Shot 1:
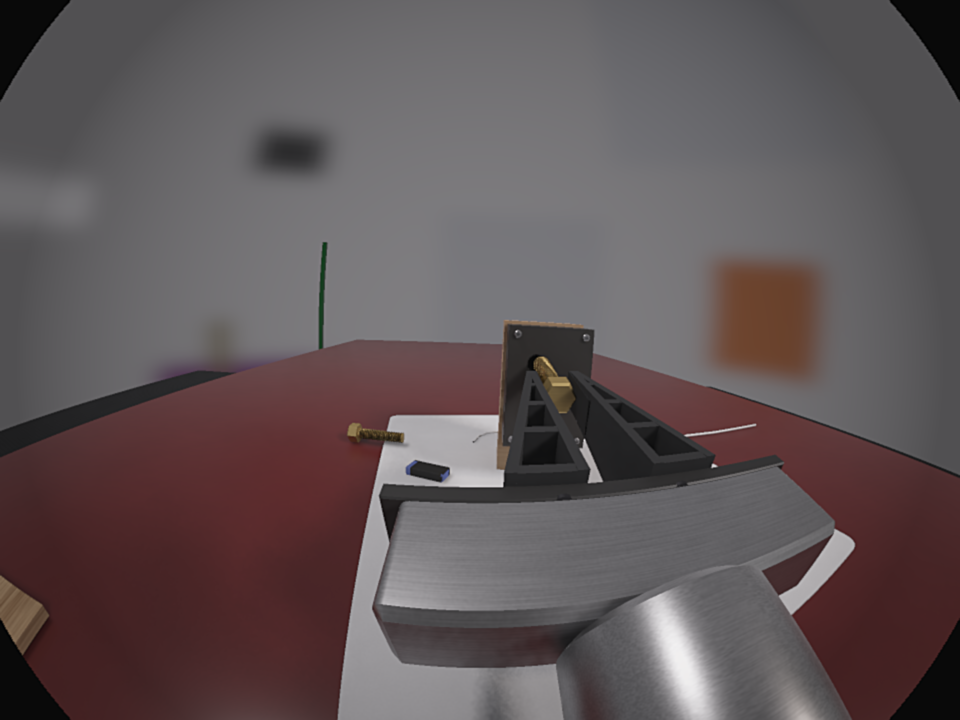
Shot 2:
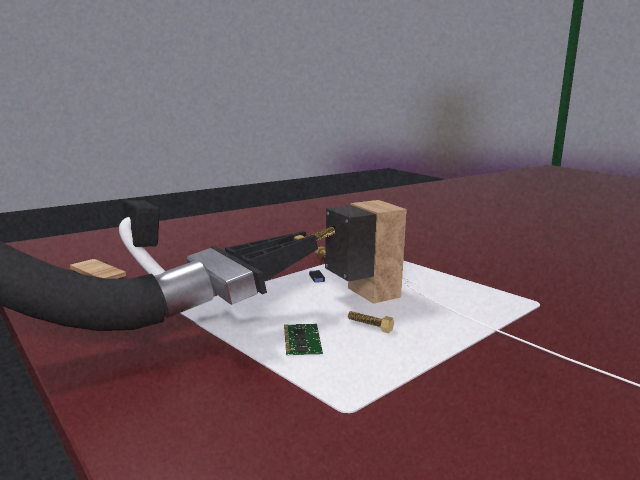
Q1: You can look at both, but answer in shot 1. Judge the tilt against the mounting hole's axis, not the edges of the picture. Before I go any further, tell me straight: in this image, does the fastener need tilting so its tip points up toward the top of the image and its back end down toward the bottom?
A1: No

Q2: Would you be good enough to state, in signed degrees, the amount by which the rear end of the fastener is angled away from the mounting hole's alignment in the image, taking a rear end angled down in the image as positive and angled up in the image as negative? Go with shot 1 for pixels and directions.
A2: +11°

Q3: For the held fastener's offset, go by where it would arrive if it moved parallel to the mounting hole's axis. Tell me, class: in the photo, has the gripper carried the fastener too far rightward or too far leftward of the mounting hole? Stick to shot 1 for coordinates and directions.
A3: It has carried it too far rightward.

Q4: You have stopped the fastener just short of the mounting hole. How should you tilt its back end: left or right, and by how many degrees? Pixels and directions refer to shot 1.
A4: Left, 3°

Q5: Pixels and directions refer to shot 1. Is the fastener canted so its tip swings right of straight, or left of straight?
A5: Left
